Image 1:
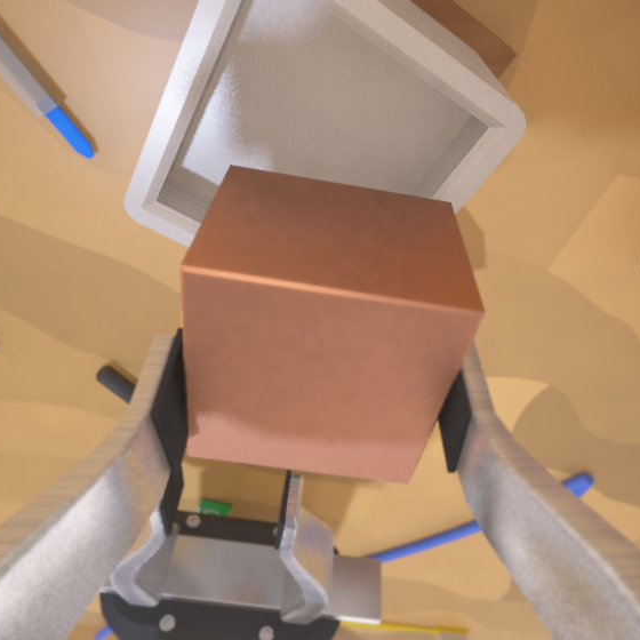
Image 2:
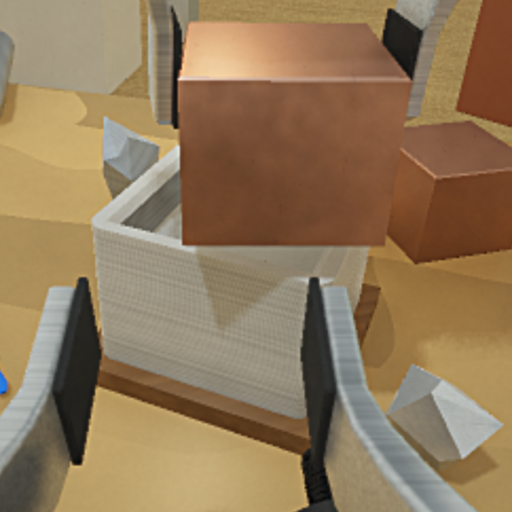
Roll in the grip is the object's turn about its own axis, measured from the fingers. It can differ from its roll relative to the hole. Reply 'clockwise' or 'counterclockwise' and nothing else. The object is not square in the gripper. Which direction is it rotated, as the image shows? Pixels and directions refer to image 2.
clockwise
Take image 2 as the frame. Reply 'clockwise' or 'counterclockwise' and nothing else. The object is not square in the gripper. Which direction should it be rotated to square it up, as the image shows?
counterclockwise
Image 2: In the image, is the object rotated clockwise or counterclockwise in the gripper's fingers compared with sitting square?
clockwise
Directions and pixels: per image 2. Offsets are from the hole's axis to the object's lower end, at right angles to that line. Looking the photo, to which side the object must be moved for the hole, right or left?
Left
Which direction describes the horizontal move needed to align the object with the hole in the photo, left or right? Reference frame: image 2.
Left
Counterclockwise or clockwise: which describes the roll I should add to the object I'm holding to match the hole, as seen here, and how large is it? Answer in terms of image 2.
Clockwise, 22.6°.
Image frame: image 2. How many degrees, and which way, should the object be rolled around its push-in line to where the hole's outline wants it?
22.6° clockwise.
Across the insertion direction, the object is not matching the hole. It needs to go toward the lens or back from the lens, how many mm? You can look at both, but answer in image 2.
Back from the lens, 17 mm.
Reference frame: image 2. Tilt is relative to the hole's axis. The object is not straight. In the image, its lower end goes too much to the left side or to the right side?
right
